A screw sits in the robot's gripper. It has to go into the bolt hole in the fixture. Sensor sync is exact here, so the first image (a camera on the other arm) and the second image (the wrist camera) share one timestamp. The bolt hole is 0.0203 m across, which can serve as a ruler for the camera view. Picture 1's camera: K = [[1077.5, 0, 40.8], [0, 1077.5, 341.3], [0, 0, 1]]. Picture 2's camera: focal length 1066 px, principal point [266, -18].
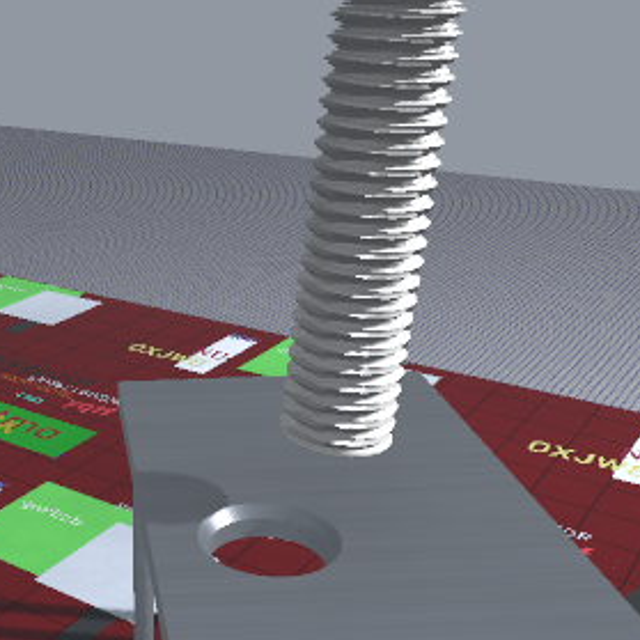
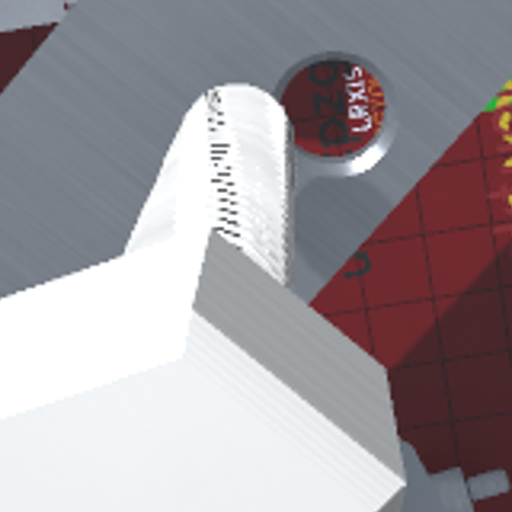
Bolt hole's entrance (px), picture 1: [268, 537]
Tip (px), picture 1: [334, 433]
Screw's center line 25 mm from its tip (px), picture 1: [354, 300]
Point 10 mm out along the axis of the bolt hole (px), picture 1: [271, 485]
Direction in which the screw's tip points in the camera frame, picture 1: [-0.03, 0.92, 0.38]
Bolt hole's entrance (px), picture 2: [333, 115]
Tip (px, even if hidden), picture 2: [237, 138]
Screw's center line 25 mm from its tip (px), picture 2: [229, 179]
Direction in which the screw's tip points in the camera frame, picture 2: [0.02, -0.10, 0.99]
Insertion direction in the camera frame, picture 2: [0.00, -0.17, 0.99]
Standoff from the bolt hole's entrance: 13.8 mm
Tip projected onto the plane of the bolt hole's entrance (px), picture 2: [239, 115]
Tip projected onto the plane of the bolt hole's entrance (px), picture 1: [330, 503]
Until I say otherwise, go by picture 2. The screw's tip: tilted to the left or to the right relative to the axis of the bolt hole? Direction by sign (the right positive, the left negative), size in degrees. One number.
1
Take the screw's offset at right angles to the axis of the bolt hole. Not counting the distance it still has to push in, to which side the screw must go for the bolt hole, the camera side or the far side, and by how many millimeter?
To the far side, 1.1 mm.
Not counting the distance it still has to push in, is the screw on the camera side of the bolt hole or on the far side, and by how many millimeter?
On the camera side, 1.1 mm.
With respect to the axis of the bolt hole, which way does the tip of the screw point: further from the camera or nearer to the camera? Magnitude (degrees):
4° further
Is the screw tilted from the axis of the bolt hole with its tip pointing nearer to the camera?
No
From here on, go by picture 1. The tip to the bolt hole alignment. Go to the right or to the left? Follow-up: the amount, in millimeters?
10.1 mm left
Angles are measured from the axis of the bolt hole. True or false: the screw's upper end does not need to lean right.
true
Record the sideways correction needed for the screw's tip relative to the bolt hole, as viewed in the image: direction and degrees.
Right, 4°
